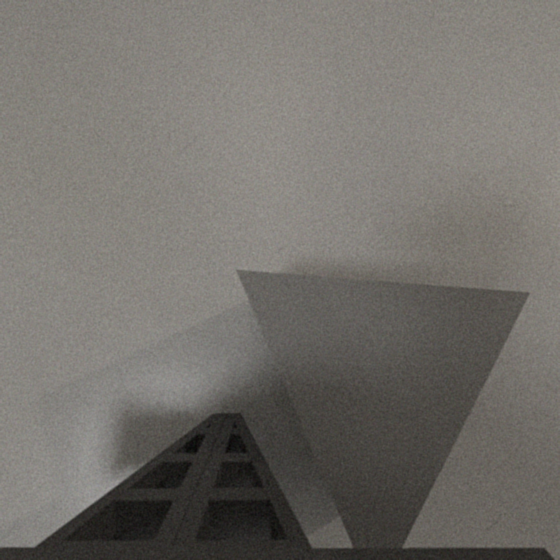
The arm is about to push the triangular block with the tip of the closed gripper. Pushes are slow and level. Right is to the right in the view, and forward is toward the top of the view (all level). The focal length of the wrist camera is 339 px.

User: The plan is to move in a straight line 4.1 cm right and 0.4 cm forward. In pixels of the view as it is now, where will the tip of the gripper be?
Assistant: [348, 417]

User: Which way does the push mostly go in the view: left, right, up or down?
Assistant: right

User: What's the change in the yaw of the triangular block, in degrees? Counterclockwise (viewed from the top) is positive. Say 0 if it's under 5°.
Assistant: 37
